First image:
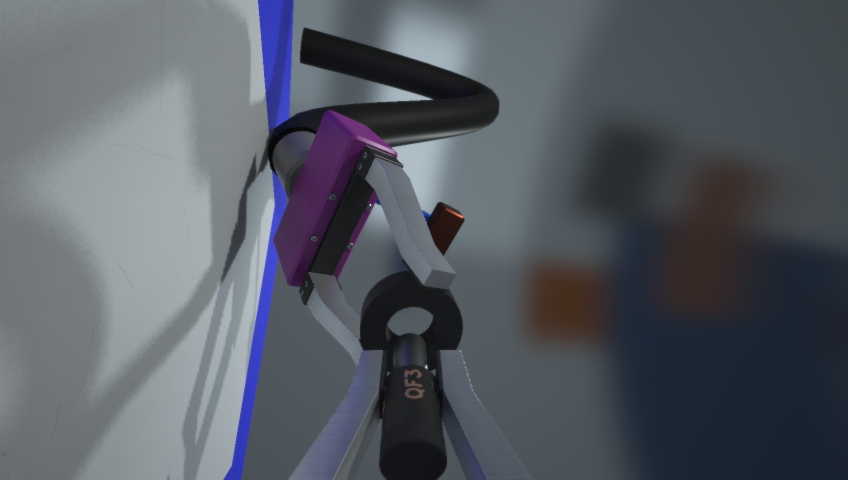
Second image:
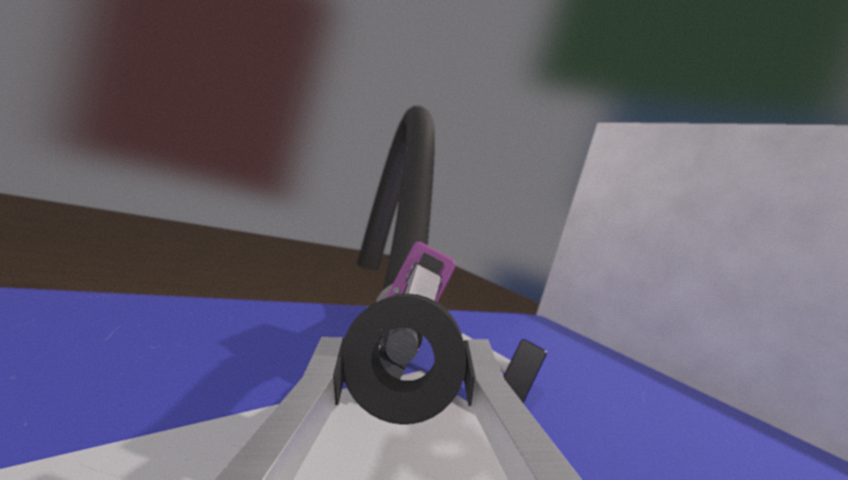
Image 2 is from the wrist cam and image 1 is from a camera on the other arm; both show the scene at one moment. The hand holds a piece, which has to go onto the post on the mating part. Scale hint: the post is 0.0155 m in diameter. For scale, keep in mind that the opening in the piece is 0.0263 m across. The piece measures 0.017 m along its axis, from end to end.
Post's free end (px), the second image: (402, 347)
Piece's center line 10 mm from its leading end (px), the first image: (410, 321)
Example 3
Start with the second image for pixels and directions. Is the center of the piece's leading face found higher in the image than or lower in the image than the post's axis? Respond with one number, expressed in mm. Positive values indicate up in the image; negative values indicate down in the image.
0.5
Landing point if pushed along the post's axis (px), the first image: (412, 343)
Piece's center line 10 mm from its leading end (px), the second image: (404, 356)
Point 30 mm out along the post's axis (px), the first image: (408, 312)
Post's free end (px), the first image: (409, 346)
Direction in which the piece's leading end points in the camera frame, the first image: [0.12, 0.27, -0.96]
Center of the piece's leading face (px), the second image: (407, 350)
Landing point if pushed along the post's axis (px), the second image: (407, 346)
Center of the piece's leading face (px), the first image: (412, 330)
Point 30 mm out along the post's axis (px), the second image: (401, 362)
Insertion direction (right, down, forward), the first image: [0.06, 0.37, -0.93]
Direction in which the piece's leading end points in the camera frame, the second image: [0.08, 0.06, 1.00]
